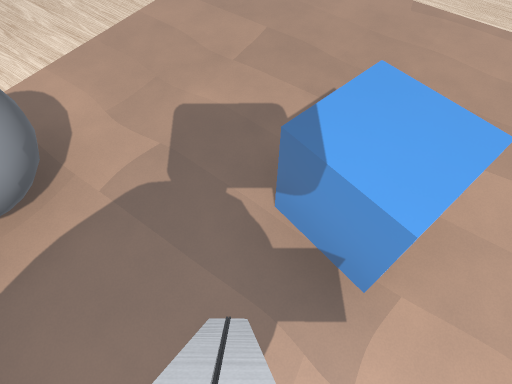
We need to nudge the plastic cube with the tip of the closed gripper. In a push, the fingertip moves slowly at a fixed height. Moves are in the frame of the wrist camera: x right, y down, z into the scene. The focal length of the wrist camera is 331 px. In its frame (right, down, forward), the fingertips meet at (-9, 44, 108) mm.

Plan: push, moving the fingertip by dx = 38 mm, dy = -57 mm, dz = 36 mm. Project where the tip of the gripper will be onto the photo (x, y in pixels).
(322, 162)

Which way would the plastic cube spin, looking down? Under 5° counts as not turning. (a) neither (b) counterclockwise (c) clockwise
c
